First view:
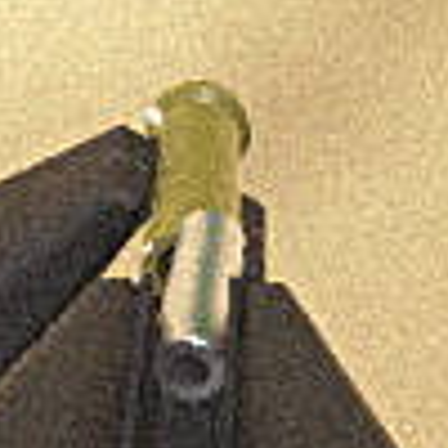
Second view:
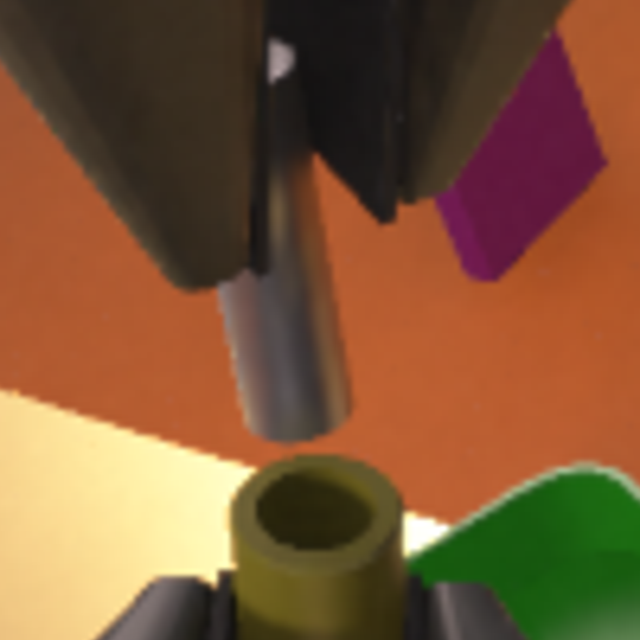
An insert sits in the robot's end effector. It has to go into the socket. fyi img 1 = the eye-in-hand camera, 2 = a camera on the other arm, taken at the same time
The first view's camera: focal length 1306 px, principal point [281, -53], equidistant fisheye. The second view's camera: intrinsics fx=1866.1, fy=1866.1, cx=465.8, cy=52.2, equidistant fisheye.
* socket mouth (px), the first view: [189, 268]
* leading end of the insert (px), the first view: [210, 238]
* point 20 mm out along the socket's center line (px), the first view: [181, 386]
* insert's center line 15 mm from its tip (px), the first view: [198, 312]
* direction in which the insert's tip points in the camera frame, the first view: [0.03, -0.29, 0.96]
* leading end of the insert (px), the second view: [299, 408]
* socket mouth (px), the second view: [315, 508]
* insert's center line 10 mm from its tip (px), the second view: [275, 281]
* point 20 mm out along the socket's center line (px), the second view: [301, 254]
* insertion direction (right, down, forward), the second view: [-0.01, 0.87, 0.50]
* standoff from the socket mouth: 2.6 mm
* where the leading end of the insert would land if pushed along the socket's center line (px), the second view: [301, 438]
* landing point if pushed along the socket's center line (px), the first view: [211, 225]
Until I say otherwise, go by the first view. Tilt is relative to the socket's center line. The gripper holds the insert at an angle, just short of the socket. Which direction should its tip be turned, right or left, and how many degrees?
Left, 3.6 degrees
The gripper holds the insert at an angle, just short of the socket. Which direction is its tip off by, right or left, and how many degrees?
Right, 3.6 degrees
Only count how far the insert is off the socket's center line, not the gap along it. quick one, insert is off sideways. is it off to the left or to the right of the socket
to the right
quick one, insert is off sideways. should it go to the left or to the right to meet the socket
to the left
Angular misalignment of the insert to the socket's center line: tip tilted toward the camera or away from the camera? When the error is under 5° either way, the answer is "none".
away
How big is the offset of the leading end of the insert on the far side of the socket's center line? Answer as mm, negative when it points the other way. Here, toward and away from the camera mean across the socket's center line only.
-6.4
